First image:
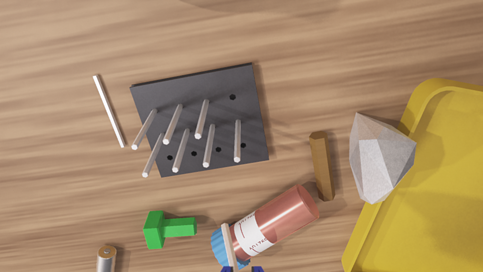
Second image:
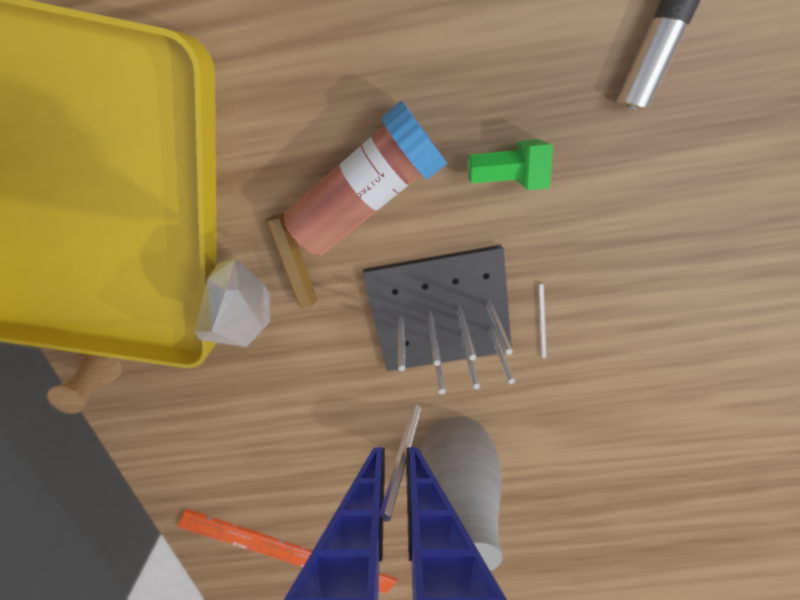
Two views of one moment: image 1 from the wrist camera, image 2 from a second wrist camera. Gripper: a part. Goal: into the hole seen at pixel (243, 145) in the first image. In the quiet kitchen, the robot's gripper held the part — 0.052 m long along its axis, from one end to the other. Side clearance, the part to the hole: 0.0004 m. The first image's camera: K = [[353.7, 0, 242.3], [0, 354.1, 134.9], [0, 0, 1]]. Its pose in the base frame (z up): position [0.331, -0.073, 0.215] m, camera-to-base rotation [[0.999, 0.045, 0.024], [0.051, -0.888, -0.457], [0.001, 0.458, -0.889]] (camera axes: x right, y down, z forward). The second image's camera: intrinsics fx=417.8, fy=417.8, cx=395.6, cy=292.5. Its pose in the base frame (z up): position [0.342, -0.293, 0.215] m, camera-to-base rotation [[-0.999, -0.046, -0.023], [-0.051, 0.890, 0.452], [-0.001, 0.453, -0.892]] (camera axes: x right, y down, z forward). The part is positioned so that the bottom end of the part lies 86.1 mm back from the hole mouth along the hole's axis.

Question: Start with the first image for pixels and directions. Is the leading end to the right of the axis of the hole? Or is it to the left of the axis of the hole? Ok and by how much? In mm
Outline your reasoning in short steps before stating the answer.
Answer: Leading end at (224, 225), hole at (243, 145)
Gap along the axis ≈ 86.1 mm
Pushed straight in, it lands at (230, 136)
Its miss has a component of 13.0 px to the left
Scale that way ≈ 1.49 px/mm
Offset = 13.0 / 1.49 = 8.7 mm
=> left, 8.7 mm
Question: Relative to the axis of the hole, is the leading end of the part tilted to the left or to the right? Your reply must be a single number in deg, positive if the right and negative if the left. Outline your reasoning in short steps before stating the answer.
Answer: Leading end at (224, 225)
20 mm back along its center line: (233, 263)
If it were straight, that would be at (222, 259)
The difference has a component of 10.7 px to the right
At about 2.5 px/mm, that's 10.7 / 2.5 = 4.3 mm
Its back end leans asin(4.3 / 20) = 12° that way, so its leading end points to the left
=> -12
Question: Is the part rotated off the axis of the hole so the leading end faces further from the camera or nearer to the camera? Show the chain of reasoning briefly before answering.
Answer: If it were straight, the part would be seen about 42° from end-on
It's seen about 50° from end-on
Its back end leans 50 - 42 = 8° further from the camera, so its leading end points nearer to the camera
=> nearer
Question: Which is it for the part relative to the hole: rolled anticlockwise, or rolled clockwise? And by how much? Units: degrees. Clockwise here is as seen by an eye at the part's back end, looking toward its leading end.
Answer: Can't tell exactly from this view: probably between 38 deg clockwise and 4 deg anticlockwise. A closer look or another angle would help.
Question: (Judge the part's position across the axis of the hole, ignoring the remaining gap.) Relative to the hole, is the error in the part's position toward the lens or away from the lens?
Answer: Toward the lens
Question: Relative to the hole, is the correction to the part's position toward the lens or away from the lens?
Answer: Away from the lens
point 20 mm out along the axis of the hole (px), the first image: (243, 160)
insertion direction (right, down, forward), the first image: [0.00, -0.46, 0.89]
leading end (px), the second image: (416, 408)
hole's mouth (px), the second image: (395, 291)
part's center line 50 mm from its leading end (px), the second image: (386, 512)
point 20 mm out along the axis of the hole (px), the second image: (394, 309)
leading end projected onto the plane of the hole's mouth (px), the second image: (409, 302)
